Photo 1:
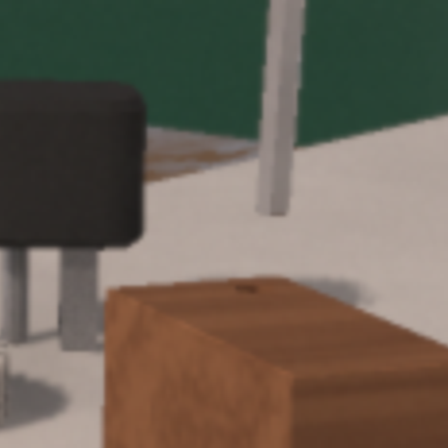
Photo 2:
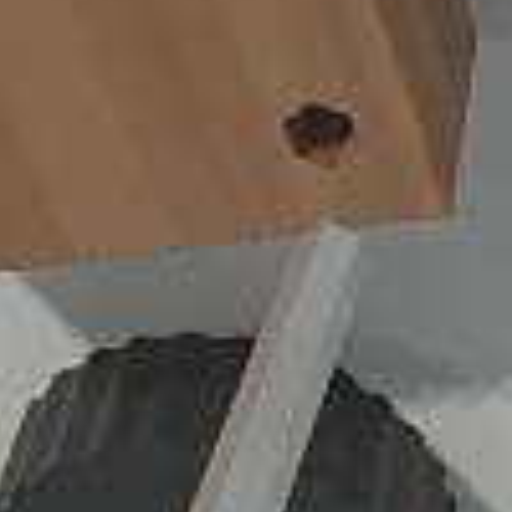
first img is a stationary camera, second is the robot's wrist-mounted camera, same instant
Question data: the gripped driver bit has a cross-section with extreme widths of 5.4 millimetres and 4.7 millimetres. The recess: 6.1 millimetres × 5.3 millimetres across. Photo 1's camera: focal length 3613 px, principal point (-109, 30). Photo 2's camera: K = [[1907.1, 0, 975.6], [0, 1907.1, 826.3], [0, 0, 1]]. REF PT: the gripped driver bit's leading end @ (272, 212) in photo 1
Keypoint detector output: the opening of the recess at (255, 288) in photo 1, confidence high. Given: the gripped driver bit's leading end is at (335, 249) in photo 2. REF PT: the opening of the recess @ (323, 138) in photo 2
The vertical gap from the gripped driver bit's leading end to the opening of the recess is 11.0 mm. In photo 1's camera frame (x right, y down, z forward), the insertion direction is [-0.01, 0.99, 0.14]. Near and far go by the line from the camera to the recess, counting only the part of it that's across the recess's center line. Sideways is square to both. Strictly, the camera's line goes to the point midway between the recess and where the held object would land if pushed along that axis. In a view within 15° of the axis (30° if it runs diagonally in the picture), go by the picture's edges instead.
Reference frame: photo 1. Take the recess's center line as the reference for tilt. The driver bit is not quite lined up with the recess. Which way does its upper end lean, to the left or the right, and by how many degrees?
To the right, 2.5°
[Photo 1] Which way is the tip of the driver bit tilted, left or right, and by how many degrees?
Left, 2.5 degrees
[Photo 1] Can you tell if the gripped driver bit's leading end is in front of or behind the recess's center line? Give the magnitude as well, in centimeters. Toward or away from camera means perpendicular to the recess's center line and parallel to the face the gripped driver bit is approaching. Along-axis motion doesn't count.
Behind, 0.25 cm
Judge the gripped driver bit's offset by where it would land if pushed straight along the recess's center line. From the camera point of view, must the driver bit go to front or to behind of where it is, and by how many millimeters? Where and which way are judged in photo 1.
To front, 2.5 mm
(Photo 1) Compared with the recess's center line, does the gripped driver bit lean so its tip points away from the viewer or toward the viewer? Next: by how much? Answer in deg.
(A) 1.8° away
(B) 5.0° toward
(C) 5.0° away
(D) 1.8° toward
C
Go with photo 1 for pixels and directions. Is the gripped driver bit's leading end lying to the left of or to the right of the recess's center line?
Right
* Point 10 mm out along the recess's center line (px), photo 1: (256, 221)
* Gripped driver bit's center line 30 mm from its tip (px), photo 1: (286, 13)
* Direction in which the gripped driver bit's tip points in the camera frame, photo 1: [-0.04, 0.97, 0.23]
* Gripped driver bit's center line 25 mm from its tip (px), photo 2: (257, 457)
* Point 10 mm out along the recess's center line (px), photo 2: (307, 207)
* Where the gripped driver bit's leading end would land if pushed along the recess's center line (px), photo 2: (351, 172)
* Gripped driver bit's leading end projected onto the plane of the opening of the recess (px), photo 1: (270, 285)
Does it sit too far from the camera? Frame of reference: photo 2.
Yes.
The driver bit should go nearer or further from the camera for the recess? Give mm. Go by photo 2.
Nearer, 2.2 mm.
